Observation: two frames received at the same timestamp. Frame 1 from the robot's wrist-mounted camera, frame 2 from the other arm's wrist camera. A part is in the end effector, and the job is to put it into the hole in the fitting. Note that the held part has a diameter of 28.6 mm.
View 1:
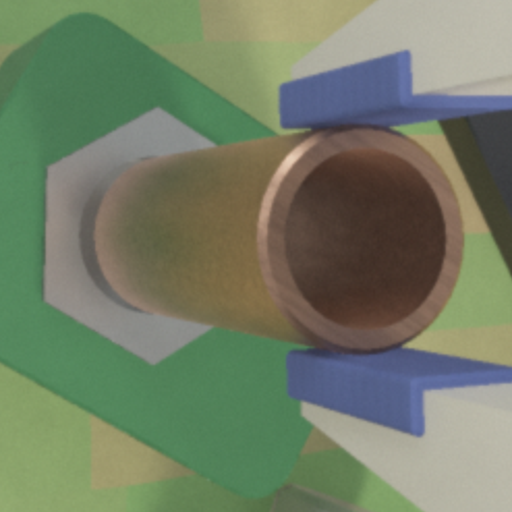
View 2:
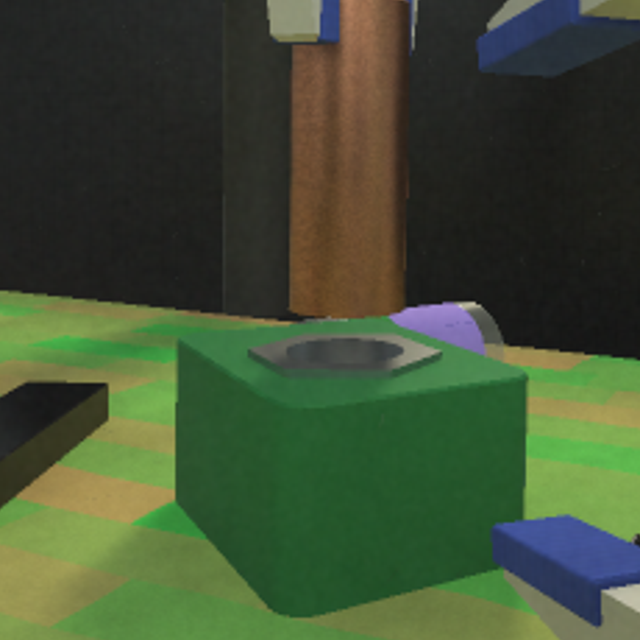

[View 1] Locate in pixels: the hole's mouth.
(155, 234)

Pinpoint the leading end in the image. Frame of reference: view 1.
(172, 235)

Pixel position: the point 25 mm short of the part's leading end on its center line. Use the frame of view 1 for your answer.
(221, 235)

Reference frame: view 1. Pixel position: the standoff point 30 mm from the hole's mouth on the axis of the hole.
(211, 235)

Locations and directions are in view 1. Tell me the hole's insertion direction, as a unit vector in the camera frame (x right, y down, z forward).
[-0.38, 0.08, 0.92]

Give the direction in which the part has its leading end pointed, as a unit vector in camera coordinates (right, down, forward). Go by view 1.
[-0.38, 0.08, 0.92]

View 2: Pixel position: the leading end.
(347, 307)

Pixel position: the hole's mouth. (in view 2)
(345, 350)

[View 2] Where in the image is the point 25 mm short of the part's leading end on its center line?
(348, 206)

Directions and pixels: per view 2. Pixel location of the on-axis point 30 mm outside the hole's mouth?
(347, 229)

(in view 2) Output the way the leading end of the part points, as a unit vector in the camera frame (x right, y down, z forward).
[-0.02, 1.00, 0.06]

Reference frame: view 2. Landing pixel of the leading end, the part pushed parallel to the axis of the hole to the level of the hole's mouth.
(346, 350)

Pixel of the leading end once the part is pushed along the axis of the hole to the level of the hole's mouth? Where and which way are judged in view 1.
(154, 234)

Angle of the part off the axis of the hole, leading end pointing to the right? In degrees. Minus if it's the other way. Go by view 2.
0

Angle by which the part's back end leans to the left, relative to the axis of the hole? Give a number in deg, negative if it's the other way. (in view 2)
0
